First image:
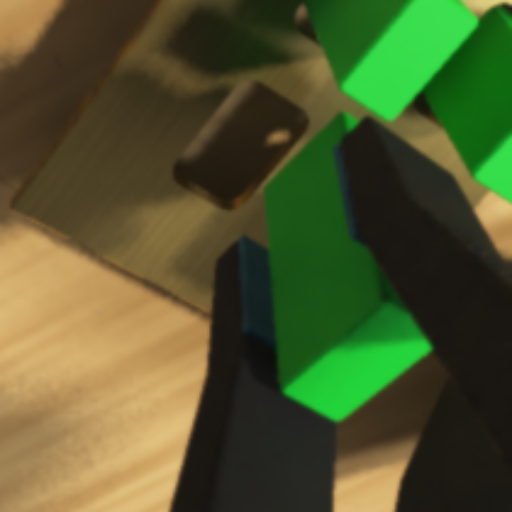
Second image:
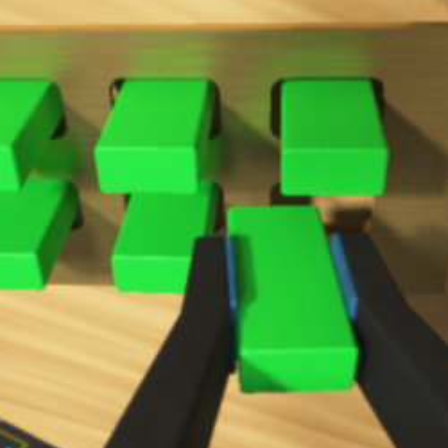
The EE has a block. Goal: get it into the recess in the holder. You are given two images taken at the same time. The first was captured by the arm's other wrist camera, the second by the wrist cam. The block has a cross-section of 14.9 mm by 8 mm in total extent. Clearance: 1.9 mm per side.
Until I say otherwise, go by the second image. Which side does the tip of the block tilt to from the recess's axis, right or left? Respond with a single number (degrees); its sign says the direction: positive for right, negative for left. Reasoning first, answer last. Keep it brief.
Tip at [272, 225]
30 mm back along its center line: [296, 361]
If it were straight, that would be at [270, 362]
The difference has a component of 26.2 px right
At about 7.75 px/mm, that's 26.2 / 7.75 = 3.4 mm
Its back end leans asin(3.4 / 30) = 7° that way, so its tip points left
=> -7

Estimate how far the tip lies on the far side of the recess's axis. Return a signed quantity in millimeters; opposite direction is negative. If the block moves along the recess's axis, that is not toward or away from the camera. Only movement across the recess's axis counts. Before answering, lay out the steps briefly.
The second image: tip at [272, 225], recess at [320, 209]
The first image: tip at [324, 165], recess at [240, 147]
Let g be the gap along the axis, d the offset away from the second image's camera, and s the offset to the right in the second image
s ≈ -8.4 mm
In the second image it looks 2.1 mm out along the axis: 0.58 g + 0.81 d + 0.05 s = 2.1
In the first image it looks 3.9 mm out along the axis: 0.5 g - 0.59 d + 0.64 s = 3.9
Solving: g = 12.0 mm, d = -5.5 mm
=> -5.5
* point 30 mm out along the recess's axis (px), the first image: [265, 286]
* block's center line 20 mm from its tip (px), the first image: [344, 278]
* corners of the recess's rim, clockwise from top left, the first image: [246, 73], [317, 118], [234, 216], [164, 176]
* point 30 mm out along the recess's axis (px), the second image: [330, 326]
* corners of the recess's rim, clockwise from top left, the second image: [269, 181], [375, 182], [370, 235], [269, 233]
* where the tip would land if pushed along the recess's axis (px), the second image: [273, 185]
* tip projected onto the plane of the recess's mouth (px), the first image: [309, 119]
